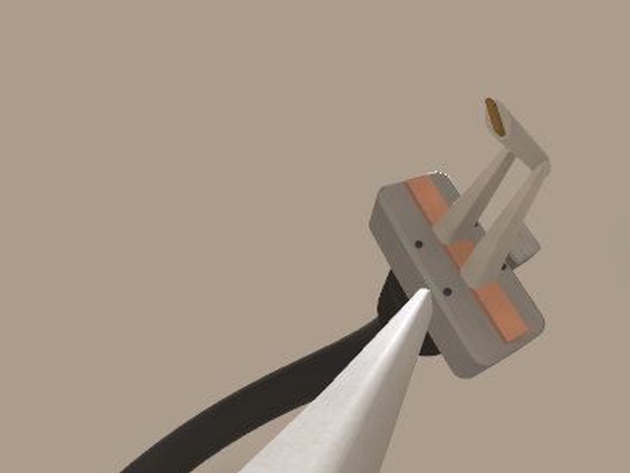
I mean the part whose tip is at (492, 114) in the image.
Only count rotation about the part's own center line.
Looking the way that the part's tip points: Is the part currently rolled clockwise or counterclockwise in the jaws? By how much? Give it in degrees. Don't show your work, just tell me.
counterclockwise, 19°
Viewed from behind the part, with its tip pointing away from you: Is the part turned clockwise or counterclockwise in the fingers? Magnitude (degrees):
counterclockwise, 19°
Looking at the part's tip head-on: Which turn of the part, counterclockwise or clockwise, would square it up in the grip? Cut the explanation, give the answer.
counterclockwise
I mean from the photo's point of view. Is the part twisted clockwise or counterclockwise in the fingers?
clockwise
